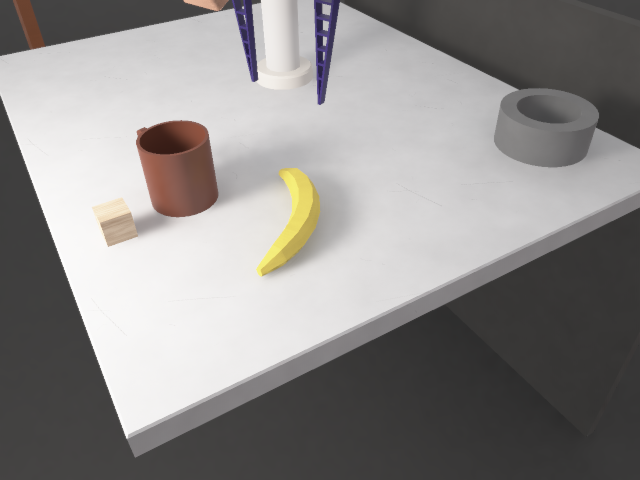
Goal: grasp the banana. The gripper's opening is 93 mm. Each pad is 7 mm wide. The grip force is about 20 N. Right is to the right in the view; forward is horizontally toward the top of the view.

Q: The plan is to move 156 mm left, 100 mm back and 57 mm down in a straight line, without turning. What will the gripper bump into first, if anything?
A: The mug
